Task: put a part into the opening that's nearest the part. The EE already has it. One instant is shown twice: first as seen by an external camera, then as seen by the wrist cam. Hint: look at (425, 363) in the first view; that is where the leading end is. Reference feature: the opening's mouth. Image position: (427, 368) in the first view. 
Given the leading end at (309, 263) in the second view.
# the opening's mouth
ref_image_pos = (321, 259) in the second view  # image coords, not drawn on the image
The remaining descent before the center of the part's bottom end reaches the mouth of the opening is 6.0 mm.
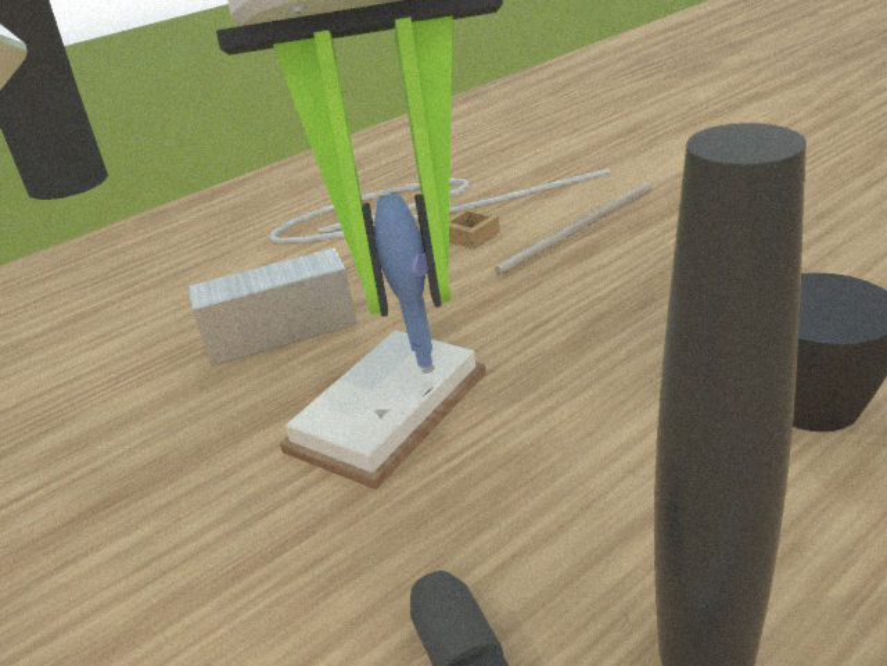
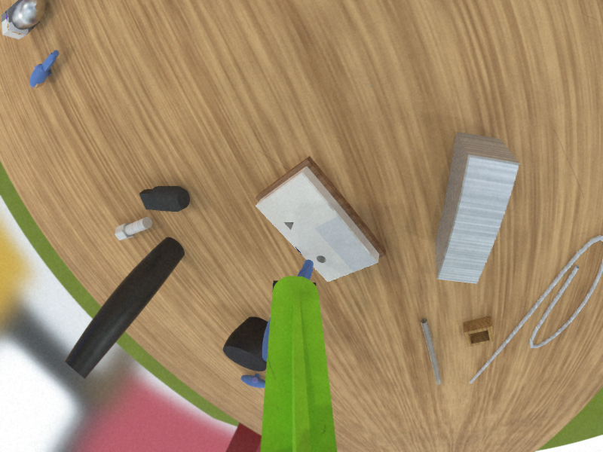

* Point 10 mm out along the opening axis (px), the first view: (423, 345)
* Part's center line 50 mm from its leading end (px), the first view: (396, 233)
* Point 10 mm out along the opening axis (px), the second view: (316, 271)
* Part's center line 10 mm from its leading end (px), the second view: (304, 275)
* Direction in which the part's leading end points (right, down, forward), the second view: [0.27, -0.56, 0.78]
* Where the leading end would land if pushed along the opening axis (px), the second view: (312, 255)
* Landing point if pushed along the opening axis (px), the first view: (427, 377)
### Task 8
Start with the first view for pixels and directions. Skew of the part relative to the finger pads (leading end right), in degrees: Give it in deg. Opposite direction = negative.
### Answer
2.4
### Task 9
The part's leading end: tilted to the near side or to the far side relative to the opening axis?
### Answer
Near side
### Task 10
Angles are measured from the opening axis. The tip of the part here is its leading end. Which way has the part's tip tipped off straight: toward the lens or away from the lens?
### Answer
Toward the lens, by 2.0°.
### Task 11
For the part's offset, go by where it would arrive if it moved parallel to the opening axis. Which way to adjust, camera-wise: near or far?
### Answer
Far.
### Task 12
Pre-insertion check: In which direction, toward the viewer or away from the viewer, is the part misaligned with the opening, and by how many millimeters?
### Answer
Toward the viewer, 5.4 mm
